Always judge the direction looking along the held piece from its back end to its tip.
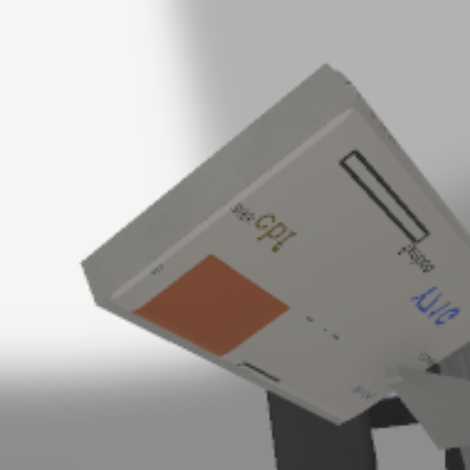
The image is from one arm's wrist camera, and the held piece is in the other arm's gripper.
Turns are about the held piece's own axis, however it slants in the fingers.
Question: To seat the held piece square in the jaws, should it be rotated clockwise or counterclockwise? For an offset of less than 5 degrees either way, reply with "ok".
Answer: counterclockwise
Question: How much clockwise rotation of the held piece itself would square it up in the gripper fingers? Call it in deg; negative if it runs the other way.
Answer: -22
